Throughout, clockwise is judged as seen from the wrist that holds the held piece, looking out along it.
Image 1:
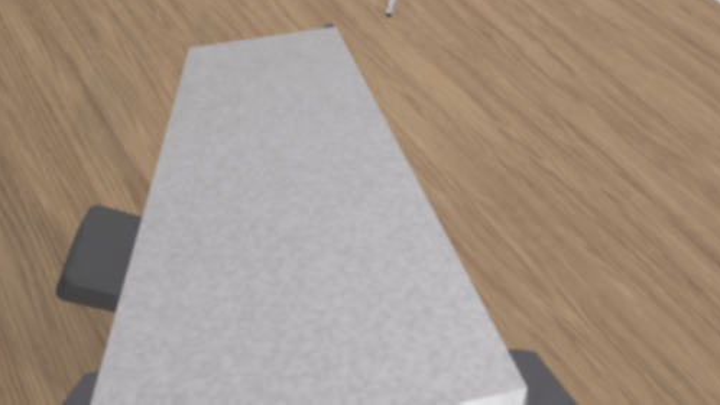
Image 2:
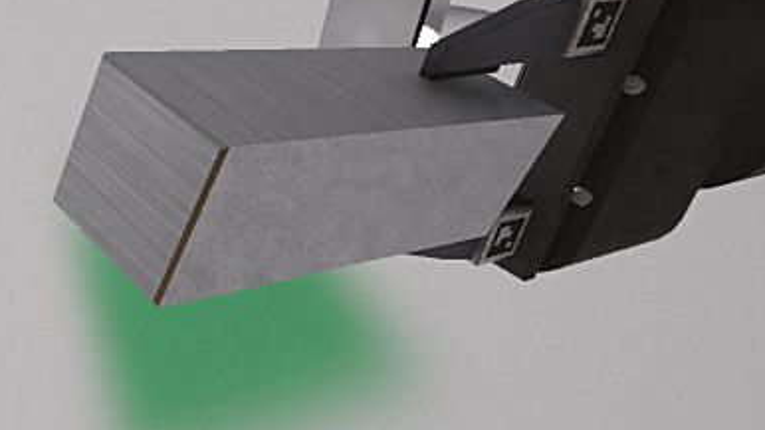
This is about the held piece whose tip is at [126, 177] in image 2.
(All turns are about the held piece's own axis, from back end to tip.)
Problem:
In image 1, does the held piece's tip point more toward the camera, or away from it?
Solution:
Away

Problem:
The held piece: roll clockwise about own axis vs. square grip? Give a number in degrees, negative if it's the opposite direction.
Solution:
-6.5

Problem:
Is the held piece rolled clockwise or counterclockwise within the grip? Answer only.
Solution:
Counterclockwise

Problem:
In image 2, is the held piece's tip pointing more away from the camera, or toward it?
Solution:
Toward
